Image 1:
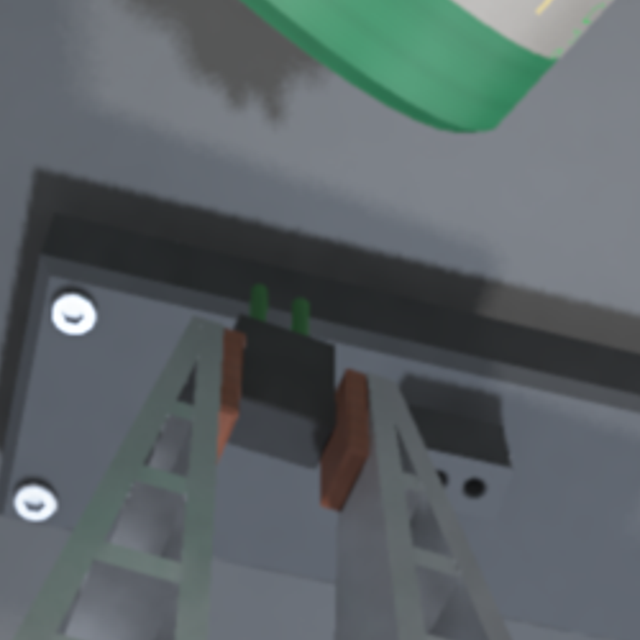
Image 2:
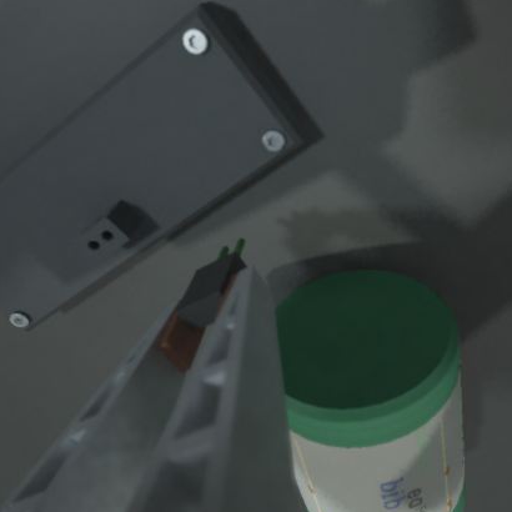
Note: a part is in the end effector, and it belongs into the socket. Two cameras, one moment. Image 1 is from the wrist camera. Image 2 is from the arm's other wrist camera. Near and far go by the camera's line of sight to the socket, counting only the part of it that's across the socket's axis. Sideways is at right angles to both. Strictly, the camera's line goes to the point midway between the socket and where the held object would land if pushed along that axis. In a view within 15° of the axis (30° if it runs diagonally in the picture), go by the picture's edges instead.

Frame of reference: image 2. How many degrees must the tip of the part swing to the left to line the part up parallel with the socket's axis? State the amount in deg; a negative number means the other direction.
3
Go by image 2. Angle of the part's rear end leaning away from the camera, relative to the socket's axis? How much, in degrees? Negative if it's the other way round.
-1
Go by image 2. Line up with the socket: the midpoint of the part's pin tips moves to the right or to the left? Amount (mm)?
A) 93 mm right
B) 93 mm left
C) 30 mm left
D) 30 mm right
C
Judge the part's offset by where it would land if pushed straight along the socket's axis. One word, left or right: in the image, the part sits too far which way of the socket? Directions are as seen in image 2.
right
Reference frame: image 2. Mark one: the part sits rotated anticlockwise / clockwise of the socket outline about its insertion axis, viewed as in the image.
clockwise
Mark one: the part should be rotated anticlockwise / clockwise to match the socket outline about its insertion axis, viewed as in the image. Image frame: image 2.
anticlockwise
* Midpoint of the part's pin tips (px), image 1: (279, 298)
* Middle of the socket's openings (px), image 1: (455, 484)
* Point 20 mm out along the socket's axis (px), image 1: (469, 577)
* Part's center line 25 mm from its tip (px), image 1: (275, 416)
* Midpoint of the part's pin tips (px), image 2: (233, 245)
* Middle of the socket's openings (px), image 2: (100, 241)
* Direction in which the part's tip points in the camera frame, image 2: [0.01, -0.45, 0.89]
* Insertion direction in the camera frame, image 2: [-0.03, -0.49, 0.87]
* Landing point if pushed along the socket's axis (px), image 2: (234, 242)
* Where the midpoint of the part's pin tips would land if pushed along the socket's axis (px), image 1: (280, 292)
